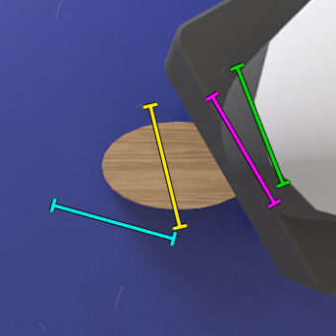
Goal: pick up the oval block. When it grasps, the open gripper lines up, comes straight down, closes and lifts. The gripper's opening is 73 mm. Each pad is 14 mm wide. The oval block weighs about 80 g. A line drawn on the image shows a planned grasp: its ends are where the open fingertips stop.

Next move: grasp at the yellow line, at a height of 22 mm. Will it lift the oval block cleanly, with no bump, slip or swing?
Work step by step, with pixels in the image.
Open fingertips: (150, 105) and (179, 227)
Way in: clear.
The fingers overlap it by 19 mm from their tips.
Width at the pads: 50 mm
Once gripped, the pads press on it about 5° from head-on.
Weight: about 80 g
Center of mass: (176, 167), 7 mm horizontally from the middle of where it's gripped
The pads can hold that.
Answer: Yes.
